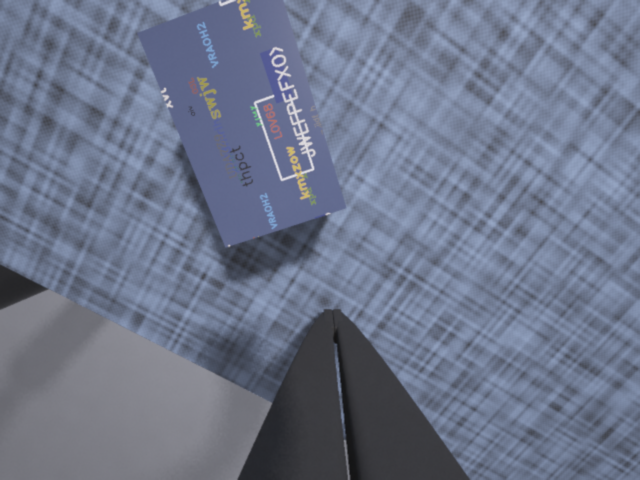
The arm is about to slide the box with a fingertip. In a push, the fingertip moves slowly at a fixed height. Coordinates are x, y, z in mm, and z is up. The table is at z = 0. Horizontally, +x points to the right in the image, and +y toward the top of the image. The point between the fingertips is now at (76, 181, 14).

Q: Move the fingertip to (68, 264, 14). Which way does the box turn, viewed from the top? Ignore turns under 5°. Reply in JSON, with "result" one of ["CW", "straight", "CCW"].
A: {"result": "CCW"}
